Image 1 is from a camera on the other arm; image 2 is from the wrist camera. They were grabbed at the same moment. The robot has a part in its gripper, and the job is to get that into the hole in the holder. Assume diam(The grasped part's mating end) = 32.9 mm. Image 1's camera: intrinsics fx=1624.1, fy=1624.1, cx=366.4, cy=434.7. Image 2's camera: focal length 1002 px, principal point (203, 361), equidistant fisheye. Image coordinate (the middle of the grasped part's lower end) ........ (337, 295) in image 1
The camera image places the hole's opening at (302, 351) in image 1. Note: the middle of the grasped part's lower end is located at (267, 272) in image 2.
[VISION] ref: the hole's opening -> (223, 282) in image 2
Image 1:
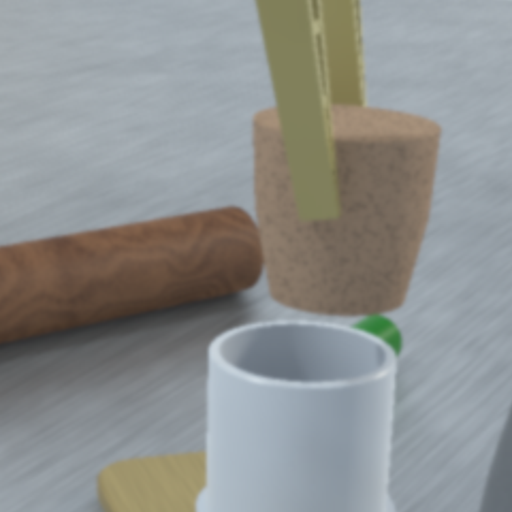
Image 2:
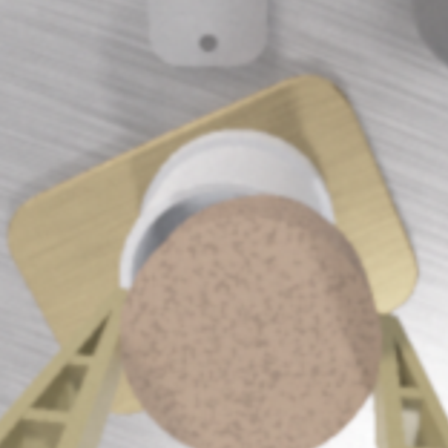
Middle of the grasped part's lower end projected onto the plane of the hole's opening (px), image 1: (333, 369)
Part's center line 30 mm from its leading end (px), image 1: (346, 140)
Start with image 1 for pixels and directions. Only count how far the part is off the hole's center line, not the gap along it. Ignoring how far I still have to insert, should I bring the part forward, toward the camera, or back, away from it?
I should bring it back.
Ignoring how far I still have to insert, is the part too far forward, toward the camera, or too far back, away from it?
It's too far forward.
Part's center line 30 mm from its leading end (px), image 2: (251, 337)
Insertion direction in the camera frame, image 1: [-0.06, 0.92, 0.39]
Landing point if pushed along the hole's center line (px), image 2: (270, 247)
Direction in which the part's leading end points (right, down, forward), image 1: [-0.06, 0.93, 0.37]
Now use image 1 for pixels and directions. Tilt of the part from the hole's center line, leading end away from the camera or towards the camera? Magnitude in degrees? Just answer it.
Towards, 2°
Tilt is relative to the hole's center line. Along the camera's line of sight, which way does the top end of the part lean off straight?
Away from the camera
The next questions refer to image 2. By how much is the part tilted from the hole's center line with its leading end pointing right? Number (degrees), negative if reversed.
2
